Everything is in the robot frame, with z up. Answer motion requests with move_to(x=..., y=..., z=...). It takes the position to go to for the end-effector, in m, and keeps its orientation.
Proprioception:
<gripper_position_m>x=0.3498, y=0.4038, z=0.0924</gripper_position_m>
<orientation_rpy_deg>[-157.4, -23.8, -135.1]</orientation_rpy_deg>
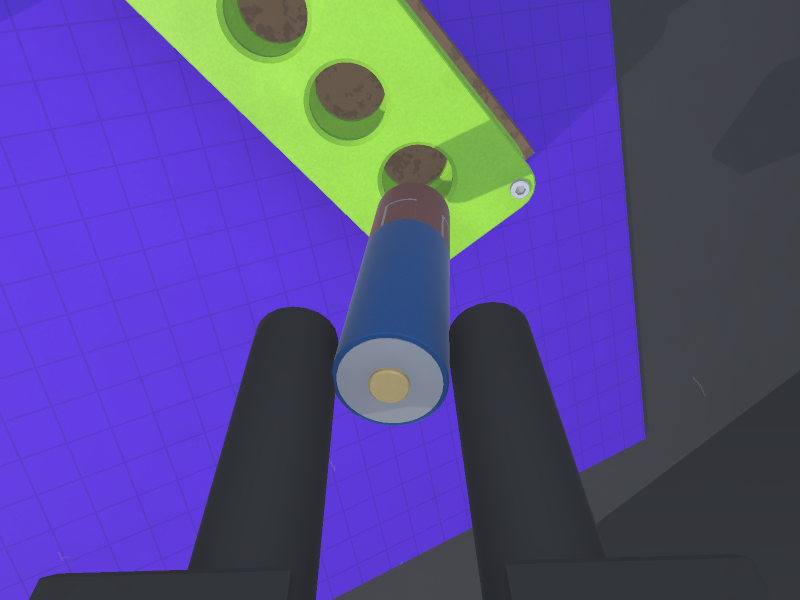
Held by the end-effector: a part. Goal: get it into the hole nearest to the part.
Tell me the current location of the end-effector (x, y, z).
x=0.3498, y=0.4038, z=0.0924
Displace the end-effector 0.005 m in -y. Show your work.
Now at x=0.3498, y=0.4038, z=0.0924
Move by x=0.0000, y=-0.0050, z=0.0000
x: 0.3498 + 0.0000 = 0.3498
y: 0.4038 - 0.0050 = 0.3988
z: 0.0924 + 0.0000 = 0.0924
=> move_to(x=0.3498, y=0.3988, z=0.0924)
